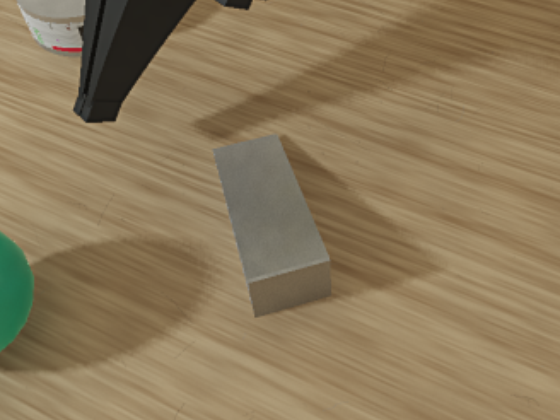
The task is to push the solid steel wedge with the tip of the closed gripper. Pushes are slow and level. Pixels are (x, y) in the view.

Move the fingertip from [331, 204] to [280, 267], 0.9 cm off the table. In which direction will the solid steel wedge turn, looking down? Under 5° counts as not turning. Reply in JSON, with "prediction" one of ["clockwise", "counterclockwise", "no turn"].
{"prediction": "clockwise"}
